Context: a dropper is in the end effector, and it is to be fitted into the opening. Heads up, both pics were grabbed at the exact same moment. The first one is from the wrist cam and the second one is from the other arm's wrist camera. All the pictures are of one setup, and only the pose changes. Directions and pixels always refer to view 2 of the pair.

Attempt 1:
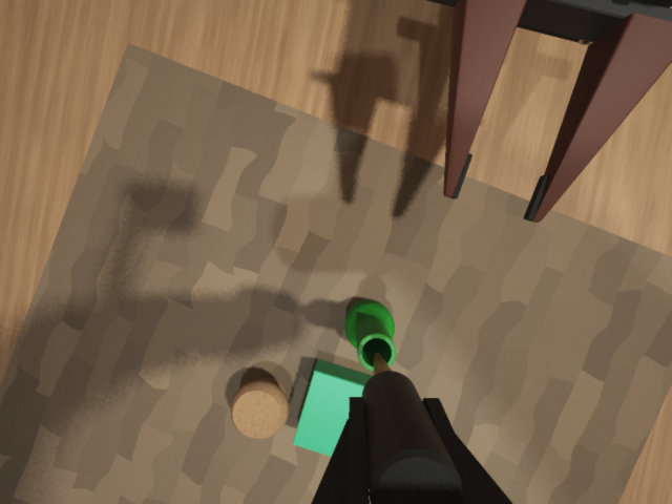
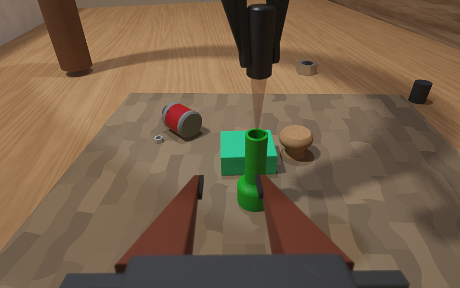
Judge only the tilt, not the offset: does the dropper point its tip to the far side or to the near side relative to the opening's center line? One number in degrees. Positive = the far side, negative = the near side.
0
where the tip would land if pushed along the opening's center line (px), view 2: [256, 133]
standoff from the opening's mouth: 3.4 mm

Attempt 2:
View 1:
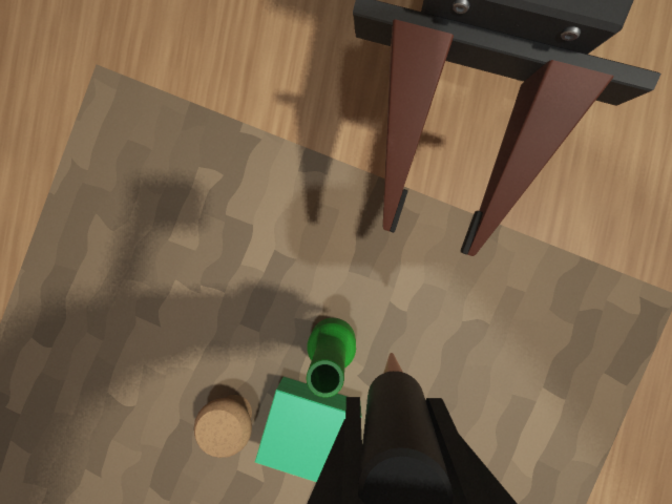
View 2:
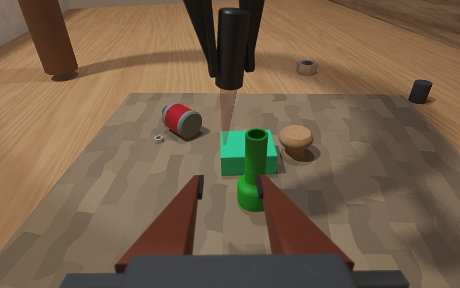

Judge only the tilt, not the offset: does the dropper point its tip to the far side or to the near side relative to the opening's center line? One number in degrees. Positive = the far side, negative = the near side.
-2
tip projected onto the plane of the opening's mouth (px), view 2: [224, 150]
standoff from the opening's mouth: 5.3 mm

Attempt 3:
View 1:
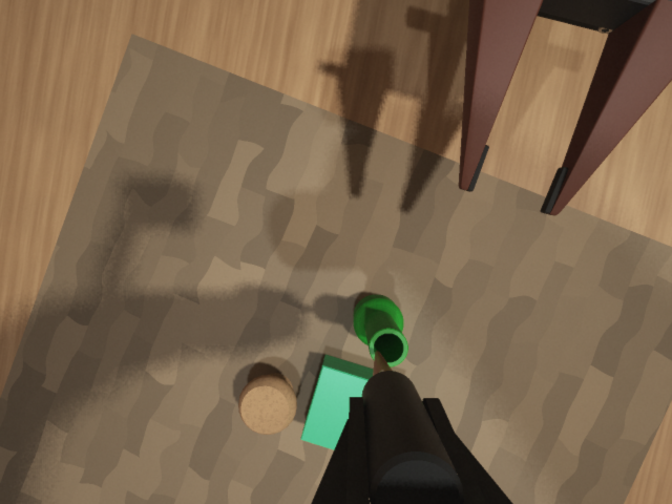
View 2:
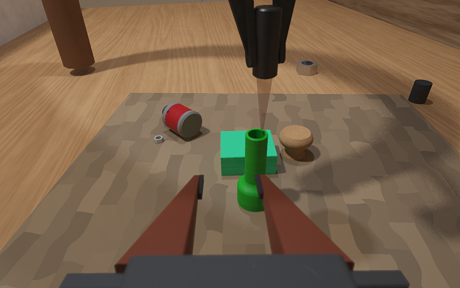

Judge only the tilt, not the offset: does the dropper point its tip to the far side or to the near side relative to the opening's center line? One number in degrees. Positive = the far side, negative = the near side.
0
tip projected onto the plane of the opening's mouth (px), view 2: [261, 131]
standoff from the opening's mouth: 2.1 mm

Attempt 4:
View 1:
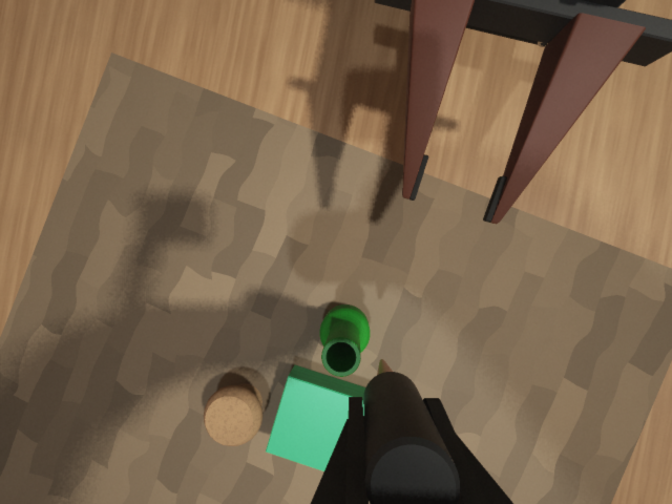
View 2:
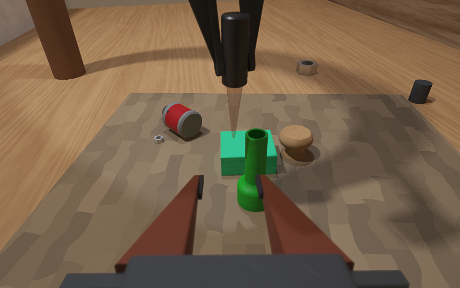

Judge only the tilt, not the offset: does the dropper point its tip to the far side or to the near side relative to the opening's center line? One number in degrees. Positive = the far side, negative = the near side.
+1
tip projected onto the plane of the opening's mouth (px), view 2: [233, 137]
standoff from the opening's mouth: 0.2 mm

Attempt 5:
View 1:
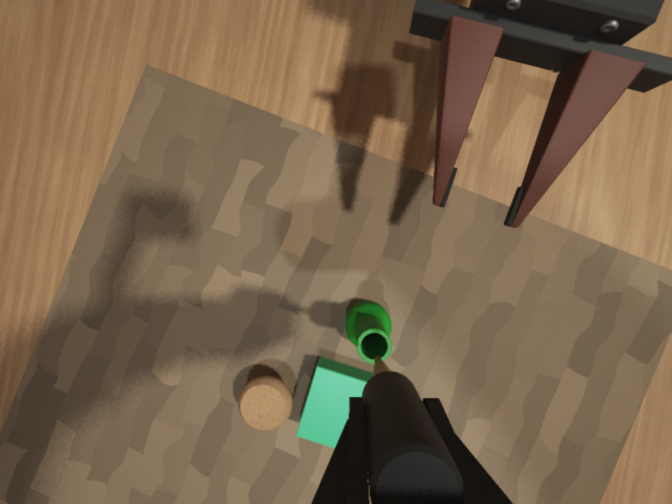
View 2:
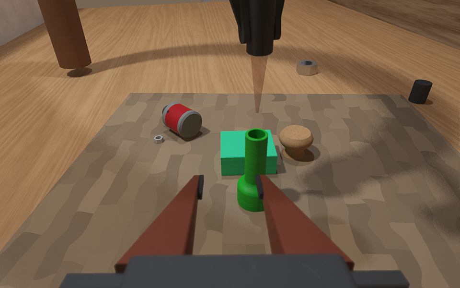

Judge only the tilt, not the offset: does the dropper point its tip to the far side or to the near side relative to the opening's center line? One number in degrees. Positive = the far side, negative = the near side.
0
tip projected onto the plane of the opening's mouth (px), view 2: [256, 133]
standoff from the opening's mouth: 18.7 mm
